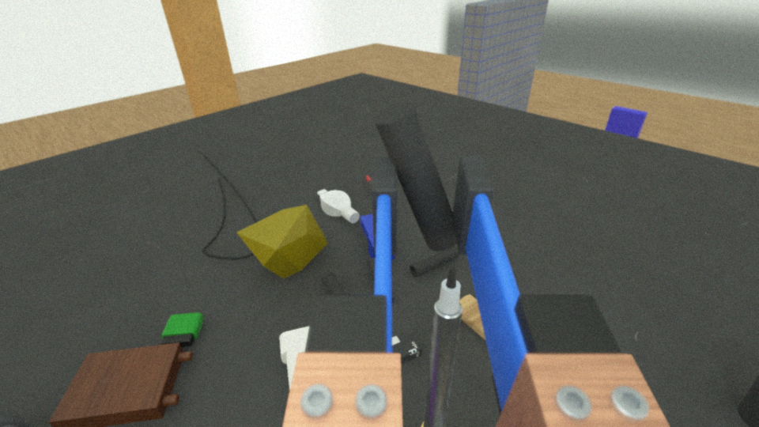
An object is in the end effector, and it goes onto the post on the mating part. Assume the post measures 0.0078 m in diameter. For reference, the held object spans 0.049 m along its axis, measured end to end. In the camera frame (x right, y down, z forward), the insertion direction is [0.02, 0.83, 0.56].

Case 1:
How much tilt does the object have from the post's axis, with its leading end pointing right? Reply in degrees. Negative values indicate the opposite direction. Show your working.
Leading end at [443, 239]
30 mm back along its center line: [415, 169]
If it were straight, that would be at [450, 161]
The difference has a component of 33.7 px left
At about 3.3 px/mm, that's 33.7 / 3.3 = 10.2 mm
Its top leans asin(10.2 / 30) = 20° that way, so its leading end points right
Final answer: 20
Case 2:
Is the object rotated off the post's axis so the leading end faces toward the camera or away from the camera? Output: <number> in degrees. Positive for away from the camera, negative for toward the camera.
6
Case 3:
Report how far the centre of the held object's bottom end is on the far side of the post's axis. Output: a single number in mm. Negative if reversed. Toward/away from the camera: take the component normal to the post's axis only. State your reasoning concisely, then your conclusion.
Leading end at [443, 239], post at [452, 269]
Gap along the axis ≈ 11.8 mm
Pushed straight on, it lands at [440, 264]
Its miss has a component of 3.1 px away from the camera
Scale that way ≈ 1.84 px/mm
Offset = 3.1 / 1.84 = 1.7 mm
Final answer: 1.7
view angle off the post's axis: 48°
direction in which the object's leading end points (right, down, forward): [0.37, 0.75, 0.54]
